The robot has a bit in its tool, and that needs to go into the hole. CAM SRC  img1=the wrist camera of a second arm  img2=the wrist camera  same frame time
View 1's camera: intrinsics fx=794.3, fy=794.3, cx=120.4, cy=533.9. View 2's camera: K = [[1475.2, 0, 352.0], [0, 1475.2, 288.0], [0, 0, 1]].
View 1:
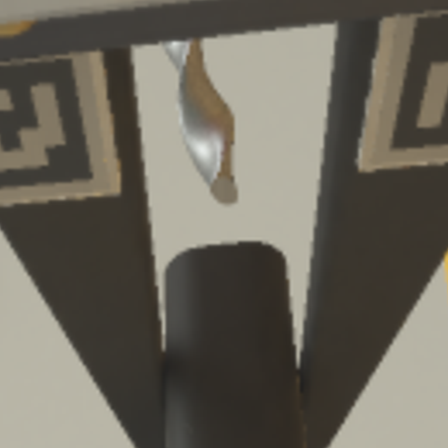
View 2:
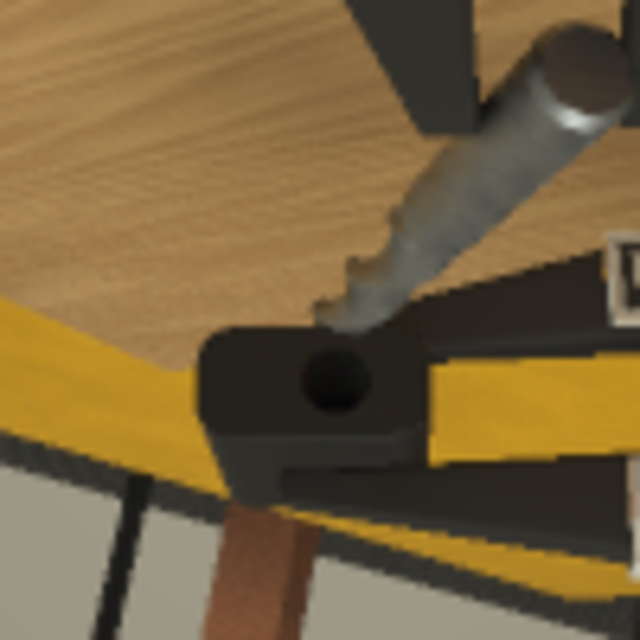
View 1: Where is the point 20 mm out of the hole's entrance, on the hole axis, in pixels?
(220, 217)
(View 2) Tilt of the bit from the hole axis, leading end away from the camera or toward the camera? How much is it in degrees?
11° away
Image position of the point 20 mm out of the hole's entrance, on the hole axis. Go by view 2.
(331, 334)
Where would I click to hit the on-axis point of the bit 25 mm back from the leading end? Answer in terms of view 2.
(380, 276)
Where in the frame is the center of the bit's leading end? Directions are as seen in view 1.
(224, 191)
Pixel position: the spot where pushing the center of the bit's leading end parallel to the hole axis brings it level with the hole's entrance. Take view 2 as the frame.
(345, 373)
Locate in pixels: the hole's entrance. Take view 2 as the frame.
(336, 380)
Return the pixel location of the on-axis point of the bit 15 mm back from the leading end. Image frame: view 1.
(205, 117)
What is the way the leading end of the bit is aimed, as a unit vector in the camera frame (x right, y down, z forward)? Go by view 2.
[-0.21, 0.22, 0.95]
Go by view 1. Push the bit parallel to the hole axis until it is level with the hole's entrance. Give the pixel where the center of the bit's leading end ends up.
(232, 302)
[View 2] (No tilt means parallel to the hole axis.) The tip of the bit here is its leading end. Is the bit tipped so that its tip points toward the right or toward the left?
Its tip points toward the left.
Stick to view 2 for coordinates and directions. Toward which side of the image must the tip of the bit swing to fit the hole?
Right
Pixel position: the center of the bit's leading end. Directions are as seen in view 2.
(340, 316)
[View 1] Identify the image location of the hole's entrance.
(226, 309)
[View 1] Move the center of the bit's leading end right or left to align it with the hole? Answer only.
left
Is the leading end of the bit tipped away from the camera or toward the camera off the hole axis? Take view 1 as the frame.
away
